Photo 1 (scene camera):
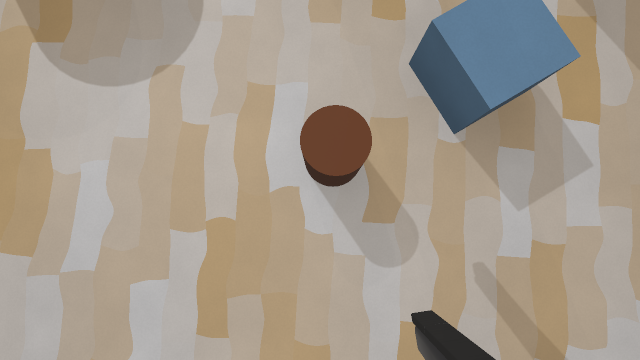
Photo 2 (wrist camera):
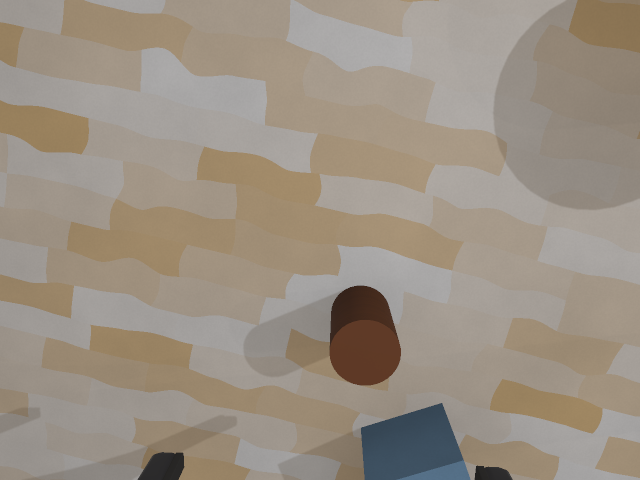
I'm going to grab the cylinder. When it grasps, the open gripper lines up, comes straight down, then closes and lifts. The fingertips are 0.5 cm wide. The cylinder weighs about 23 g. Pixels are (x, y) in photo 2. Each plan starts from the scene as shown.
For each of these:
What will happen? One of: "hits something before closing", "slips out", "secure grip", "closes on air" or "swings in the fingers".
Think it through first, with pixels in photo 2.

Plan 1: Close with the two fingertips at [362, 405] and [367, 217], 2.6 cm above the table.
Way in: clear.
The fingers overlap it by 1.6 cm from their tips.
Width at the pads: 2.7 cm
Once gripped, the pads press on it head-on.
Weight: about 23 g
Center of mass: [362, 331], 0.1 cm horizontally from the middle of where it's gripped
The pads can hold that.
Answer: secure grip

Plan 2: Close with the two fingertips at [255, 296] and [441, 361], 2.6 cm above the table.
Way in: clear.
The fingers overlap it by 1.6 cm from their tips.
Width at the pads: 2.7 cm
Once gripped, the pads press on it head-on.
Weight: about 23 g
Center of mass: [362, 331], 0.1 cm horizontally from the middle of where it's gripped
The pads can hold that.
Answer: secure grip

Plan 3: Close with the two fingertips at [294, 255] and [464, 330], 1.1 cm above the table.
Way in: clear.
The fingers overlap it by 3.1 cm from their tips.
They meet a corner or a slope.
That's too steep for friction to hold.
Answer: slips out

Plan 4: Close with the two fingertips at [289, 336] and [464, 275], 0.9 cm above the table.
Way in: clear.
The fingers overlap it by 3.3 cm from their tips.
Width at the pads: 2.6 cm
Once gripped, the pads press on it about 30° from head-on.
Weight: about 23 g
Center of mass: [362, 331], 0.4 cm horizontally from the middle of where it's gripped
The pads can hold that.
Answer: secure grip

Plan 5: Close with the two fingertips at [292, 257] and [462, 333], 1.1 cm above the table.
Way in: clear.
The fingers overlap it by 3.1 cm from their tips.
They meet a corner or a slope.
That's too steep for friction to hold.
Answer: slips out

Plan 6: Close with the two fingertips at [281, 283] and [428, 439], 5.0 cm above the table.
Way in: clear.
Between the pads: nothing. They close 0.8 cm short of it.
Answer: closes on air
